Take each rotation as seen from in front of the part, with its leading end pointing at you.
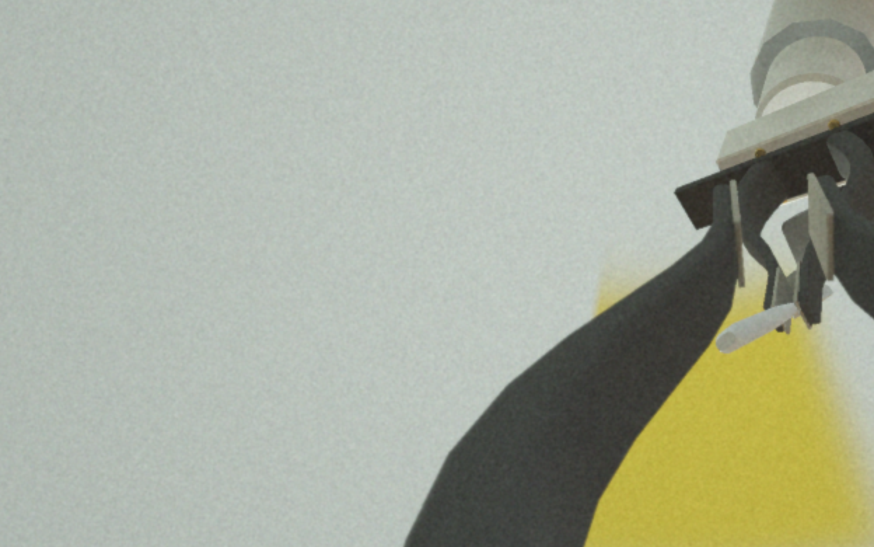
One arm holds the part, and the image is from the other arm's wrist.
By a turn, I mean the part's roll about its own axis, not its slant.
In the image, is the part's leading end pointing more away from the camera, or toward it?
toward

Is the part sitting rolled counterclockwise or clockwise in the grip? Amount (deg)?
22° counterclockwise

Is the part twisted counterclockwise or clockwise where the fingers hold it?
counterclockwise
